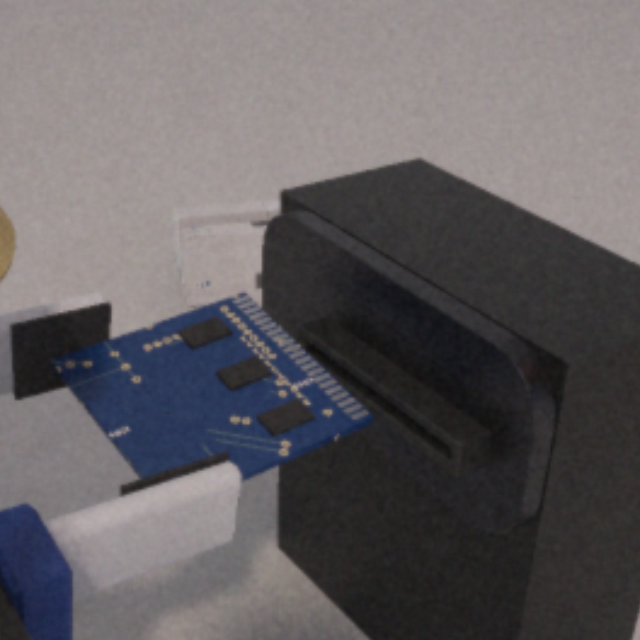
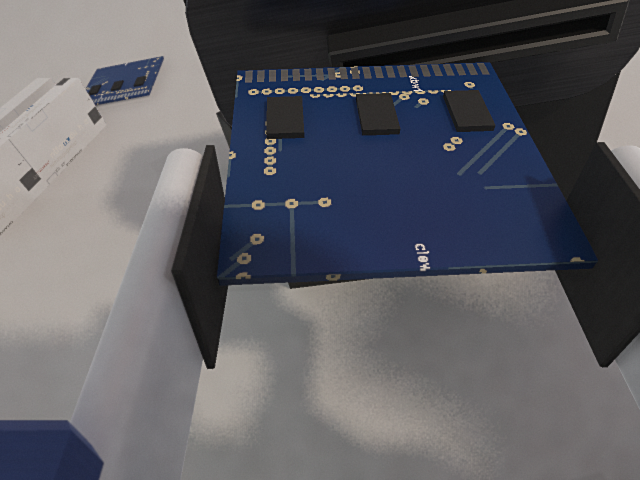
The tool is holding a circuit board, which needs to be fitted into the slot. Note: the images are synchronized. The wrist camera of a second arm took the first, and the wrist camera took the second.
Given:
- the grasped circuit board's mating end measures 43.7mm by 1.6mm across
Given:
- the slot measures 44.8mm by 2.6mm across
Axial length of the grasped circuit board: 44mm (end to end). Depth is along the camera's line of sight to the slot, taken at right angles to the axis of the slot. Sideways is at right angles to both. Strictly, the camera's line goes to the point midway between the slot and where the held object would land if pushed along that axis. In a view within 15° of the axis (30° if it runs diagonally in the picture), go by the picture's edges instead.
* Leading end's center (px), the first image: (305, 353)
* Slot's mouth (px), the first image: (371, 396)
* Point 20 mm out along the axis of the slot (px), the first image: (280, 429)
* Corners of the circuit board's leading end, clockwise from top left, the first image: (245, 292), (373, 415), (372, 421), (245, 298)
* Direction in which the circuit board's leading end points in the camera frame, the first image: [0.81, -0.36, 0.47]
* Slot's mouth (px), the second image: (472, 48)
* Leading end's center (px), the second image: (364, 70)
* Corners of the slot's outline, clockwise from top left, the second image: (342, 64), (612, 15), (607, 31), (344, 77)
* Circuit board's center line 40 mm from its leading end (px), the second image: (403, 249)
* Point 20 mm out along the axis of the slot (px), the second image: (506, 112)
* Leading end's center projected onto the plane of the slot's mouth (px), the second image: (363, 64)
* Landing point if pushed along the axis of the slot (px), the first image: (313, 351)

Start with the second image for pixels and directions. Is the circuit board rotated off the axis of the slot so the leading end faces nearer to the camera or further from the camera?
Nearer

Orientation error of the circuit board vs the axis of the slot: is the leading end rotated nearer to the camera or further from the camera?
Nearer

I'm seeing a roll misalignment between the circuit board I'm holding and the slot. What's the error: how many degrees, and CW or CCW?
10° CW

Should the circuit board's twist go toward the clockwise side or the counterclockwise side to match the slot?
counterclockwise

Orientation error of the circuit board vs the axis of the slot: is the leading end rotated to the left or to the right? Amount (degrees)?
0°

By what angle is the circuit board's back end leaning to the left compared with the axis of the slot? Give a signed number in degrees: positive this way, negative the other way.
0
